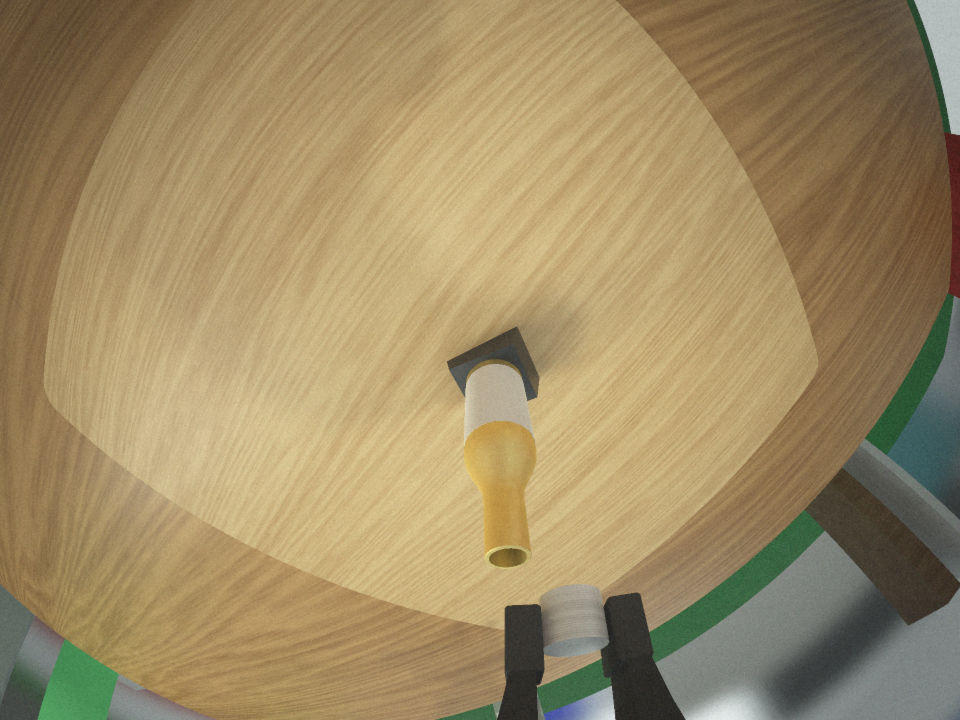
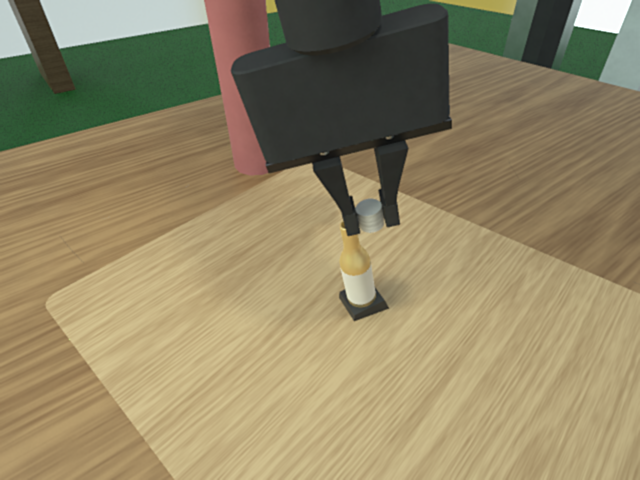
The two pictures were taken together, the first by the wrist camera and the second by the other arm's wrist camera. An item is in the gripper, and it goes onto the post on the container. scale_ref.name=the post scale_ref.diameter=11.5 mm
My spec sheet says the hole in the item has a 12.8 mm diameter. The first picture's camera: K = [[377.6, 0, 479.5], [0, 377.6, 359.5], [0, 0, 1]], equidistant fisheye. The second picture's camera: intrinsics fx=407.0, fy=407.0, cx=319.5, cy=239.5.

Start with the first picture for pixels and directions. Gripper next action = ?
Swing the item's back end 3° to the right, pivoting on its leading end. Move the item 14.0 mm to the left and 13.8 mm nearer to the camera. Then push it straight on.
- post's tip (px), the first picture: (508, 558)
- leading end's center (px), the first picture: (569, 597)
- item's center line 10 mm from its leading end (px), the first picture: (573, 630)
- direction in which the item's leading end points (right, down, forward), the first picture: [0.03, -0.48, 0.87]
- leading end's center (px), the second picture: (371, 224)
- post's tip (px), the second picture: (347, 224)
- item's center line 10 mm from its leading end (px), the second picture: (369, 212)
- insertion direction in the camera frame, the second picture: [0.19, 0.71, 0.68]
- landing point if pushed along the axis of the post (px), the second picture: (372, 232)
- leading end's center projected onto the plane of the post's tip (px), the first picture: (565, 574)
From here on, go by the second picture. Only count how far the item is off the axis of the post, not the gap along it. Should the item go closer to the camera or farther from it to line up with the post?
Farther
